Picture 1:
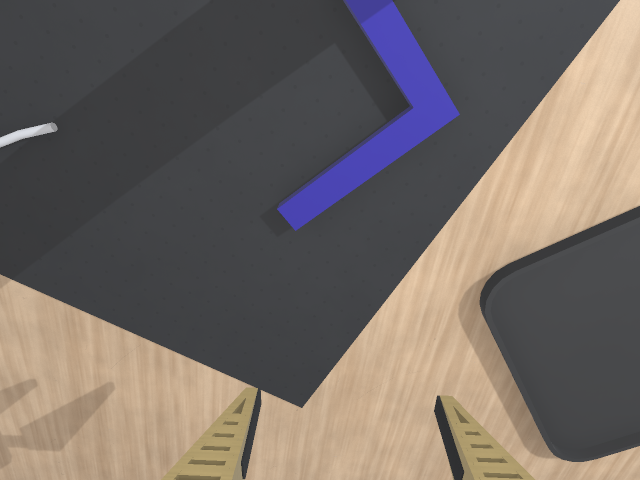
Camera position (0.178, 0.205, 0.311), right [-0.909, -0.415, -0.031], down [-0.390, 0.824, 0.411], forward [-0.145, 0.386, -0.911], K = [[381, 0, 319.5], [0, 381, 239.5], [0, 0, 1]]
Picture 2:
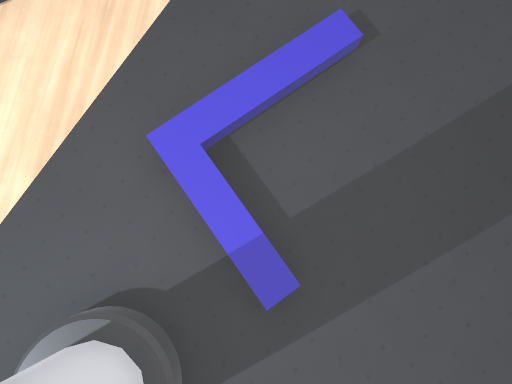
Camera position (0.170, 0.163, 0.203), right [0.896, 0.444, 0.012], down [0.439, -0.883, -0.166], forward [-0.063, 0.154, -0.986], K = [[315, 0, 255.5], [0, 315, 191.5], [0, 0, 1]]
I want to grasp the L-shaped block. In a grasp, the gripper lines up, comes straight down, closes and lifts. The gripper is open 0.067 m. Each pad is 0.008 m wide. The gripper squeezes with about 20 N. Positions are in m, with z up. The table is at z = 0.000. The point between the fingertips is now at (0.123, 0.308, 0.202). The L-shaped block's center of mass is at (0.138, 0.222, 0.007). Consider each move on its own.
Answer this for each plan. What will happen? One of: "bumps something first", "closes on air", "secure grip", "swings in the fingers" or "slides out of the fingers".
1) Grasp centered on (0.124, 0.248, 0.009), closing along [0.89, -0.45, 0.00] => secure grip
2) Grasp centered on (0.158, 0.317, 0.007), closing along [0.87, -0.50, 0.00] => secure grip
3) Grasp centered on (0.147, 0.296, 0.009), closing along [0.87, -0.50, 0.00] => secure grip
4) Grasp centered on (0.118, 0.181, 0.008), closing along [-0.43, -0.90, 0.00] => secure grip
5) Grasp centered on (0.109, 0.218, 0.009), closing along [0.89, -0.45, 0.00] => secure grip
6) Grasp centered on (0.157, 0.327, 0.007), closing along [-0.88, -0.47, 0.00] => slides out of the fingers
